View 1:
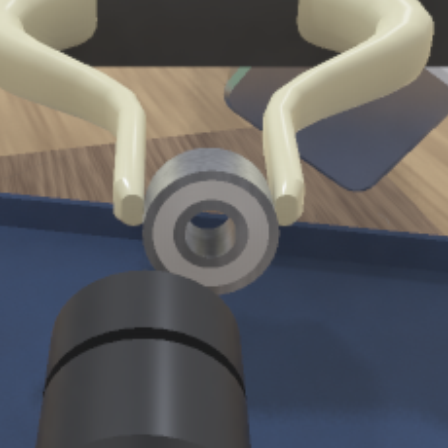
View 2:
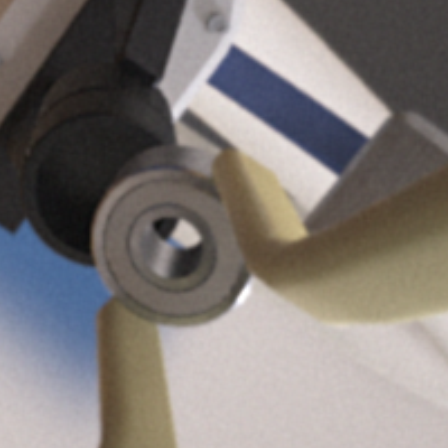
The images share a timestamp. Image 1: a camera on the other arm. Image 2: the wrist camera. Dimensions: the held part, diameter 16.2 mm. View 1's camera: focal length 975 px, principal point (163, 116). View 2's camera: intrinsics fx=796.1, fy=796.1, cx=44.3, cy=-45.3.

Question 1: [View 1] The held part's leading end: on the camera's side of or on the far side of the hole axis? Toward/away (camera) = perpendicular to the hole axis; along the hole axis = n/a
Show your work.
View 1: leading end at (210, 234), hole at (146, 342)
View 2: leading end at (179, 219), hole at (101, 193)
Let g be the gap along the axis, d the offset away from view 1's camera, and s the offset to the right in view 1
s ≈ 7.7 mm
In view 1 it looks 12.6 mm out along the axis: 0.68 g - 0.73 d + 0.04 s = 12.6
In view 2 it looks 8.6 mm across the axis (right is positive): -0.84 d + 0.53 s = 8.6
Solving: g = 12.3 mm, d = -5.4 mm
=> camera's side
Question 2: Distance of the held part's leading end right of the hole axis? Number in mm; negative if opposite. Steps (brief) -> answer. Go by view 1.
Leading end at (210, 234), hole at (146, 342)
Gap along the axis ≈ 12.4 mm
Pushed straight in, it lands at (215, 303)
Its miss has a component of 70.5 px right
Scale that way ≈ 9.19 px/mm
Offset = 70.5 / 9.19 = 7.7 mm
=> 7.7
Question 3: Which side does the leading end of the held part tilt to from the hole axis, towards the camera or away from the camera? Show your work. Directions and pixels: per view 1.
Leading end at (210, 234)
10 mm back along its center line: (207, 201)
If it were straight, that would be at (207, 187)
The difference has a component of 13.1 px away from the camera
At about 6.47 px/mm, that's 13.1 / 6.47 = 2.0 mm
Its back end leans asin(2.0 / 10) = 12° that way, so its leading end points towards the camera
=> towards
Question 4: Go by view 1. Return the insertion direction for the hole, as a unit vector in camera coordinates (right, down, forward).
[0.00, 0.50, -0.87]
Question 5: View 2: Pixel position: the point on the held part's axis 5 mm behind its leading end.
(174, 236)
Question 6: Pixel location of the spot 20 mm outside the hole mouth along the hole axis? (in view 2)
(96, 281)
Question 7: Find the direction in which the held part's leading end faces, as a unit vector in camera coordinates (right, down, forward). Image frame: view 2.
[0.26, -0.03, 0.96]
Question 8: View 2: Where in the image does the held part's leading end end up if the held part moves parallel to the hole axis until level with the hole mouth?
(172, 171)
